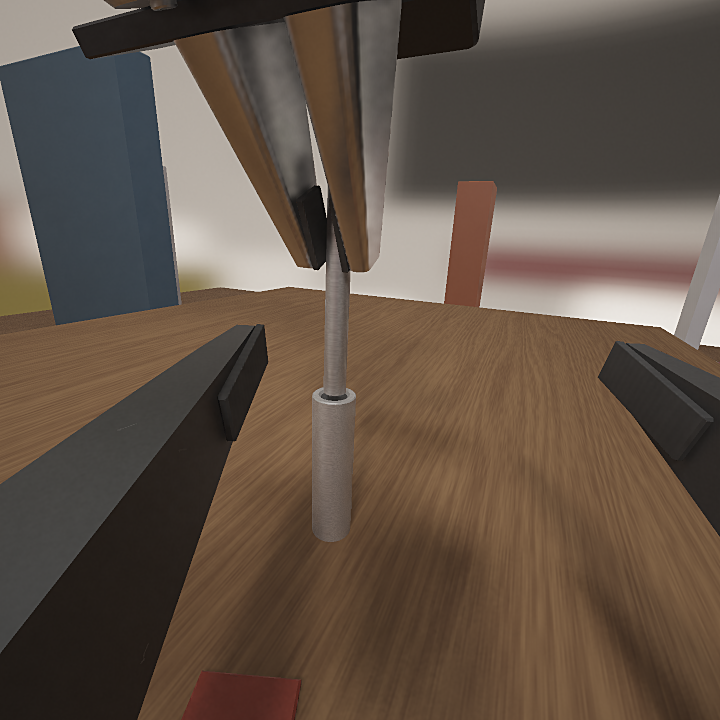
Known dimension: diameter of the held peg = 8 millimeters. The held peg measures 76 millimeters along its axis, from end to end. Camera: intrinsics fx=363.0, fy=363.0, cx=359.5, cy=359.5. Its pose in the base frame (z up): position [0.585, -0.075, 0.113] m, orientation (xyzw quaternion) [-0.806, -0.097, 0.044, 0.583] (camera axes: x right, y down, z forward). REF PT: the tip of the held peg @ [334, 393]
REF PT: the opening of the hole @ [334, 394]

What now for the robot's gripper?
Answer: It's lined up and straight, so push it straight in.
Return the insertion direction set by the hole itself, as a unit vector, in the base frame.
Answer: [0.00, 0.00, -1.00]
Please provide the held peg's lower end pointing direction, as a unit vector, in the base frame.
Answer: [0.00, -0.01, -1.00]
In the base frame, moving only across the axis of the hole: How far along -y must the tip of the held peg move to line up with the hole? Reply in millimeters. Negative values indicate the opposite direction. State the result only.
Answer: +0.1
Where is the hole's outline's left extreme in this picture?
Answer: [321, 393]
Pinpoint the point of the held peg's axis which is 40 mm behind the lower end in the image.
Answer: [338, 280]
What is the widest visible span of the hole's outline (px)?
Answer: 26 px
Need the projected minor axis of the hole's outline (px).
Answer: 11 px
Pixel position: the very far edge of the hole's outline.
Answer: [334, 389]
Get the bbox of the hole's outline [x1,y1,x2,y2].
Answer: [321, 389, 347, 399]
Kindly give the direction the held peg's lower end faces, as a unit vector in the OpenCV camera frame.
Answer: [-0.05, 0.95, 0.31]
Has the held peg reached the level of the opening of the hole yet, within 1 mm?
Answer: yes
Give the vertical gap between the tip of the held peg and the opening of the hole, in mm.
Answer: 0.2 mm
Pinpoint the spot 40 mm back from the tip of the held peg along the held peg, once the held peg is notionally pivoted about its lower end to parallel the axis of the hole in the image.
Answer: [337, 280]
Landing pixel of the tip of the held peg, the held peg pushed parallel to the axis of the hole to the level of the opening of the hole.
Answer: [334, 394]
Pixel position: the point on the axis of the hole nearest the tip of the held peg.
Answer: [334, 393]
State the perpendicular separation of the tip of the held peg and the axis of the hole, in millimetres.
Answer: 0.1 mm
